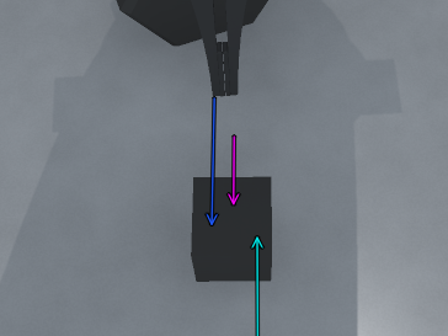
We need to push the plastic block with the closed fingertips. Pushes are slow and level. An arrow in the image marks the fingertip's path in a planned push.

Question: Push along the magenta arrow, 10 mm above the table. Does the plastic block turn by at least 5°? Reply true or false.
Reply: false

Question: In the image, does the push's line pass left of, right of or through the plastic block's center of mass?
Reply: Through it

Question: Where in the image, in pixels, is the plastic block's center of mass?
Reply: (232, 230)

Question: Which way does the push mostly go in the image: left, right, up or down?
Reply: down

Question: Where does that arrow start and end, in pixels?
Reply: From (234, 136) to (233, 203)
